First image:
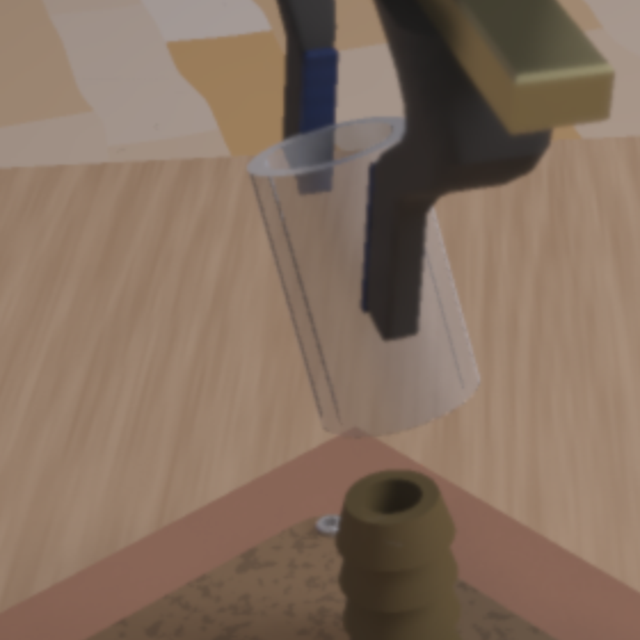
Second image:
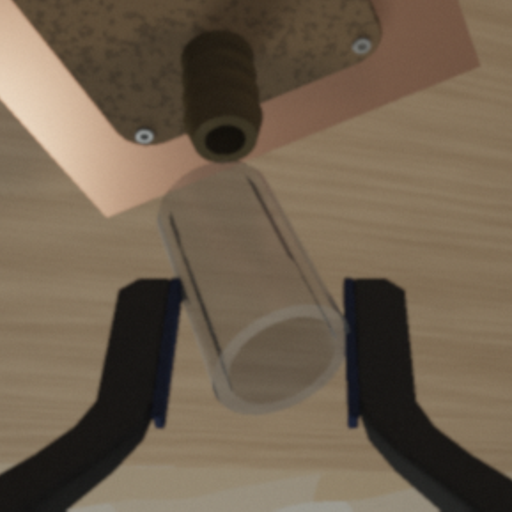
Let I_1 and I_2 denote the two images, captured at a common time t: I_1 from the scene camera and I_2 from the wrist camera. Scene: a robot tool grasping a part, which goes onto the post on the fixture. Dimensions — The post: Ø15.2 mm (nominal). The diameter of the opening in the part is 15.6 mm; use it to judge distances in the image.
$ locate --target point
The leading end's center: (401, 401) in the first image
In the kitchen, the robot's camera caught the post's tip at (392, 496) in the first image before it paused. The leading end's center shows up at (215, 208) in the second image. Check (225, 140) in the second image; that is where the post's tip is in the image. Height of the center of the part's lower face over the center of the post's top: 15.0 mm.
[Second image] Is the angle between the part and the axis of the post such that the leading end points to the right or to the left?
left
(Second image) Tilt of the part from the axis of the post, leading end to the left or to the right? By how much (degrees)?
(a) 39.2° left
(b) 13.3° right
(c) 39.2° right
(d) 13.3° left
d
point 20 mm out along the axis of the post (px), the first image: (380, 357)
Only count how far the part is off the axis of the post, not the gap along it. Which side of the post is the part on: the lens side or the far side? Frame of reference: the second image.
the far side
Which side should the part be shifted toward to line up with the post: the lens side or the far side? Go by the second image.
the lens side
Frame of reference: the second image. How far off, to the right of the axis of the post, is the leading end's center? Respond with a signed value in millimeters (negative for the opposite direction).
-2.8
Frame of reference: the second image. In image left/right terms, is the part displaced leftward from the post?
Yes
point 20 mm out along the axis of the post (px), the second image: (233, 224)
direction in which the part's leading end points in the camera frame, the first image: [0.23, 0.94, 0.23]
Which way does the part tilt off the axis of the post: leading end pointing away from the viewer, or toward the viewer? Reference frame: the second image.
away
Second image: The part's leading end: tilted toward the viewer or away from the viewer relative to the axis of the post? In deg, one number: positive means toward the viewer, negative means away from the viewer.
-7.3
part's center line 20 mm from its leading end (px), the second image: (252, 292)
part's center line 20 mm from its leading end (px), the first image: (358, 249)
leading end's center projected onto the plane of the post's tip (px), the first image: (409, 505)
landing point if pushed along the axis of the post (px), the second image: (210, 147)
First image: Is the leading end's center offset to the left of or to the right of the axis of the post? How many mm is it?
2.0 mm right
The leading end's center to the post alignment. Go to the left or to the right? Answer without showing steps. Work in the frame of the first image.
left
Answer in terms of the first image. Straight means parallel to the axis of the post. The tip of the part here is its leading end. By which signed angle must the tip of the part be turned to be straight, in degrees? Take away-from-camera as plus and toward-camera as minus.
+11.1°
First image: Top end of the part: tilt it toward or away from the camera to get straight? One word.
toward
